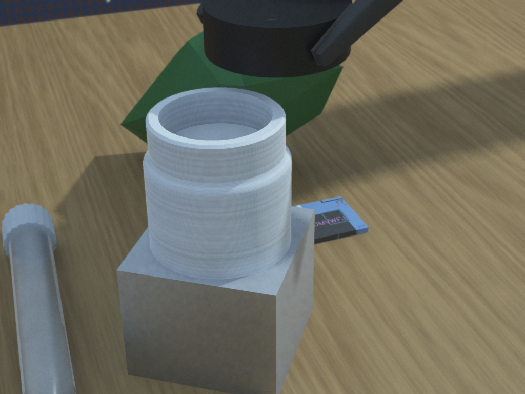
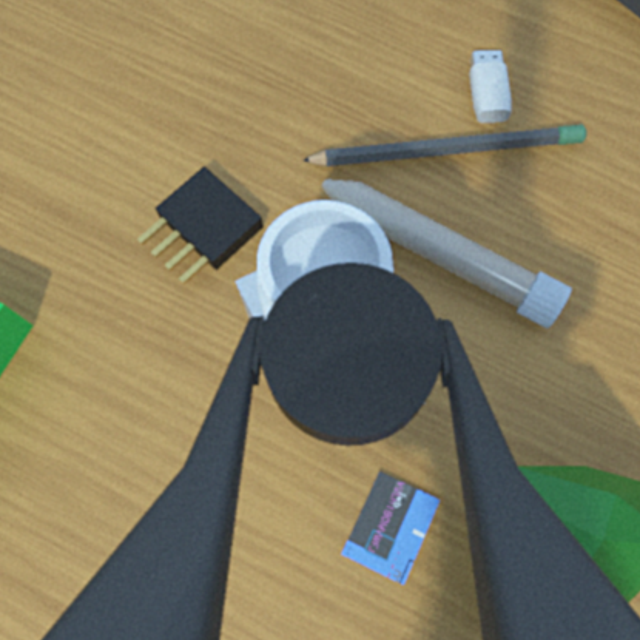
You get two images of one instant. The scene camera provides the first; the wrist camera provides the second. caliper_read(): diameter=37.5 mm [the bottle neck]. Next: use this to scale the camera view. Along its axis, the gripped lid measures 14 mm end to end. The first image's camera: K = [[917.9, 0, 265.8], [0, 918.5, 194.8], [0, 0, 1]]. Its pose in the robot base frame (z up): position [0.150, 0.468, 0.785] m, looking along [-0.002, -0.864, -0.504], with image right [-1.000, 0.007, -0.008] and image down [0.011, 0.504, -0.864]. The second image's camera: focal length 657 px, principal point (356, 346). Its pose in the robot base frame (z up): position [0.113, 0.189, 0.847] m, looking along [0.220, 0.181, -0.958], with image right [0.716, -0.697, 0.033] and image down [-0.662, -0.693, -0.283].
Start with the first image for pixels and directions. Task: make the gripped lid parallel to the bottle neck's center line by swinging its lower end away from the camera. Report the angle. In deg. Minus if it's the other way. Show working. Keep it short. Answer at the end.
Lower end at (277, 49)
10 mm back along its center line: (277, 16)
If it were straight, that would be at (277, 16)
The difference has a component of 0.0 px away from the camera
At about 1.19 px/mm, that's 0.0 / 1.19 = 0.0 mm
Its tail end leans asin(0.0 / 10) = 0° that way
=> 0
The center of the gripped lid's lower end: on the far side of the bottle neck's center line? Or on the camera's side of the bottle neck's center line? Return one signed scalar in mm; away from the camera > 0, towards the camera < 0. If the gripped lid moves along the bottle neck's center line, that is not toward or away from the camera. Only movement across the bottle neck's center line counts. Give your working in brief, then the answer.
The first image: lower end at (277, 49), bottle neck at (215, 114)
The second image: lower end at (350, 362), bottle neck at (324, 259)
Let g be the gap along the axis, d the offset away from the first image's camera, and s the offset to the right in the first image
s ≈ 17.5 mm
In the first image it looks 18.1 mm out along the axis: 0.91 g + 0.42 d - 0.02 s = 18.1
In the second image it looks -25.8 mm out along the axis: 0.41 g - 0.67 d - 0.62 s = -25.8
Solving: g = 7.8 mm, d = 27.1 mm
=> 27.1
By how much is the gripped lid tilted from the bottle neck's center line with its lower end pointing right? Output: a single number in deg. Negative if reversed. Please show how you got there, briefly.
Lower end at (277, 49)
10 mm back along its center line: (277, 16)
If it were straight, that would be at (277, 16)
The difference has a component of 0.0 px left
At about 3.52 px/mm, that's 0.0 / 3.52 = 0.0 mm
Its tail end leans asin(0.0 / 10) = 0° that way
=> 0
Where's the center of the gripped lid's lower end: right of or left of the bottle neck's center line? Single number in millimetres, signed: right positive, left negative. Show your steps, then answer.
Lower end at (277, 49), bottle neck at (215, 114)
Gap along the axis ≈ 7.6 mm
Pushed straight on, it lands at (277, 74)
Its miss has a component of 62.4 px right
Scale that way ≈ 3.57 px/mm
Offset = 62.4 / 3.57 = 17.5 mm
=> 17.5
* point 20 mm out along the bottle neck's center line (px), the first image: (212, 43)
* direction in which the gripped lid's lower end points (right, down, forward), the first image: [0.01, 0.86, 0.50]
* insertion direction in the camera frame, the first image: [0.01, 0.86, 0.50]
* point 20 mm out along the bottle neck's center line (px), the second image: (323, 226)
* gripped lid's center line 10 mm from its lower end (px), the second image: (351, 351)
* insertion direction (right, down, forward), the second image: [-0.03, 0.28, 0.96]
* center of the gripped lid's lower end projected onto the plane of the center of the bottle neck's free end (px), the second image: (349, 369)
